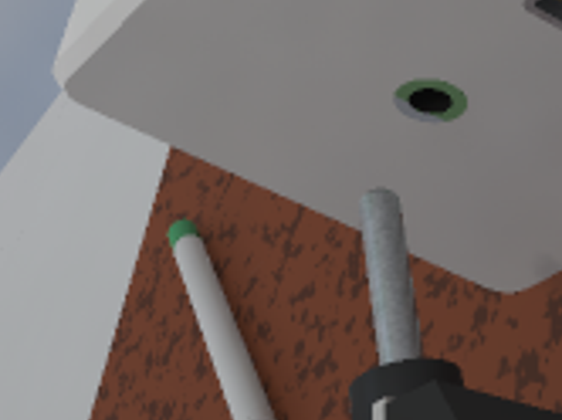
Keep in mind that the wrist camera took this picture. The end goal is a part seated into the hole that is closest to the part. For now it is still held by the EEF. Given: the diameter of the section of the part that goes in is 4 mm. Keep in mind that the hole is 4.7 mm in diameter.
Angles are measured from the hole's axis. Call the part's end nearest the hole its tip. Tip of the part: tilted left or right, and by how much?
Left by 14°
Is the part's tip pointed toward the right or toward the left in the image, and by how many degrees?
Toward the left, 14°
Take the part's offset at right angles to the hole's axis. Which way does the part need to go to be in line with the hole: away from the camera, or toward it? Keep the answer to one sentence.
It needs to go away from the camera.
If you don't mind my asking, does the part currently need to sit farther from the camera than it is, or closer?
farther
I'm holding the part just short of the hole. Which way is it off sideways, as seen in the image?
Left.
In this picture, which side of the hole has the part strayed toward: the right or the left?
It has strayed toward the left.
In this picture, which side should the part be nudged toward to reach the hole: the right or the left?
It should be nudged toward the right.
